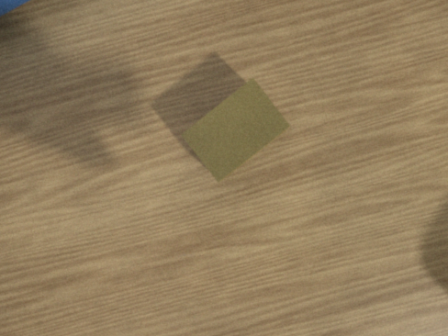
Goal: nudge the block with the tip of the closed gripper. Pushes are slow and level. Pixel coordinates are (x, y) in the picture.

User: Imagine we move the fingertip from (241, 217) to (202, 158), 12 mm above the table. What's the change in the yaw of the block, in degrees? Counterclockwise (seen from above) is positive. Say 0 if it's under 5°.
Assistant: -24
